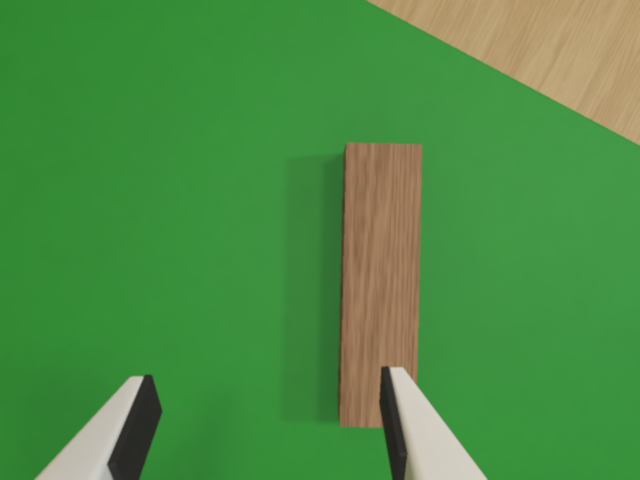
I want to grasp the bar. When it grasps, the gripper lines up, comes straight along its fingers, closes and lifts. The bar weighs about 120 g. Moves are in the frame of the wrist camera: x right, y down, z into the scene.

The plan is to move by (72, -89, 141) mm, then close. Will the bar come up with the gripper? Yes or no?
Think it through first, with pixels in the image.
Open fingertips: (365, 162) and (468, 159)
Their height above the table: 15 mm
Way in: a finger hits the bar at (367, 185).
Answer: No
